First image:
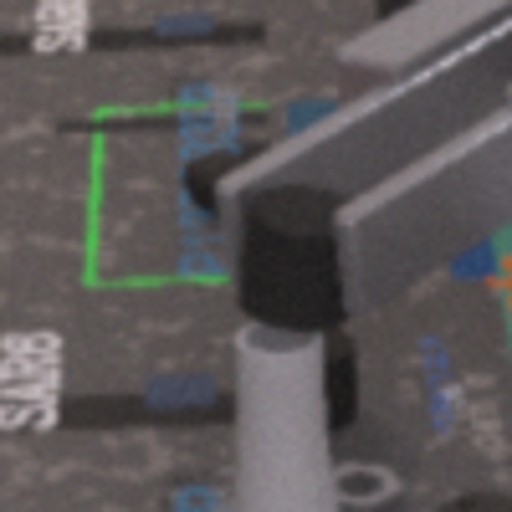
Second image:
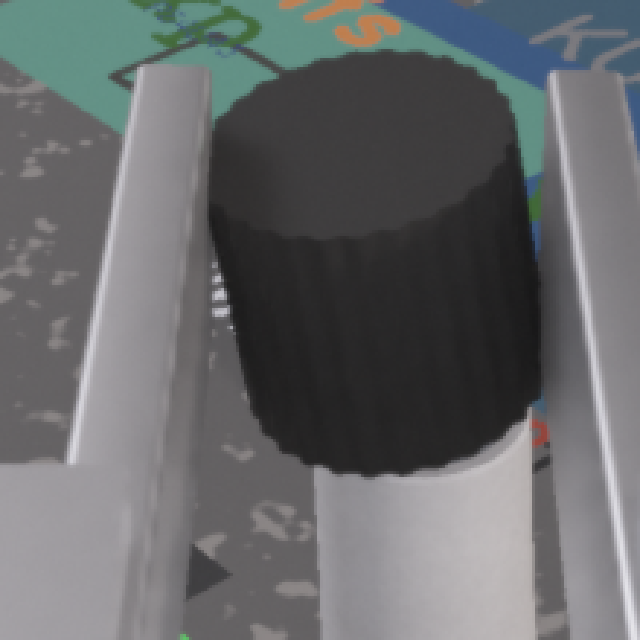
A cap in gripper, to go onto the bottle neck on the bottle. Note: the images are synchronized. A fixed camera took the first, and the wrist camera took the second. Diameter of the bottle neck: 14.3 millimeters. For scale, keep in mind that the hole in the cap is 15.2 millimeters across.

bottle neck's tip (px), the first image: [278, 337]
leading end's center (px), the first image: [294, 305]
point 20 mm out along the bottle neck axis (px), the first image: [274, 229]
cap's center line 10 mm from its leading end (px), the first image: [301, 252]
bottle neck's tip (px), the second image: [421, 411]
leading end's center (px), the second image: [399, 371]
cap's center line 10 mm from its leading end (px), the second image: [375, 243]
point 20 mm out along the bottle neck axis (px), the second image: [412, 142]
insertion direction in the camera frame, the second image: [0.04, 0.92, 0.38]
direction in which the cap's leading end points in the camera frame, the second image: [0.15, 0.88, 0.45]
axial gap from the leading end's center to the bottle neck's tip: 5.2 mm
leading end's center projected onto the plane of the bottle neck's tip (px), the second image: [402, 439]
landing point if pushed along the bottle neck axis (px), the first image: [295, 332]
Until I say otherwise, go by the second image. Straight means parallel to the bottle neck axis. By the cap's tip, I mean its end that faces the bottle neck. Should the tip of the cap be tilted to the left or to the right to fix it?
The tip should be tilted to the left.
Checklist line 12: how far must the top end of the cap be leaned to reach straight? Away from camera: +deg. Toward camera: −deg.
5°
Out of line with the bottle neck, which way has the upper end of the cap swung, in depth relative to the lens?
Toward the lens
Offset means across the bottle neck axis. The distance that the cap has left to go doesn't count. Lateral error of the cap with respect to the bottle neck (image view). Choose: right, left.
Left
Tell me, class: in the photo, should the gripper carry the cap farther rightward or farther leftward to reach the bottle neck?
It should carry it farther rightward.
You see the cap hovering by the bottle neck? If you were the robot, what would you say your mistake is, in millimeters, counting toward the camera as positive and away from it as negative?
+2.9 mm
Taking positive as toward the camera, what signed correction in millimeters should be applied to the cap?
-2.9 mm
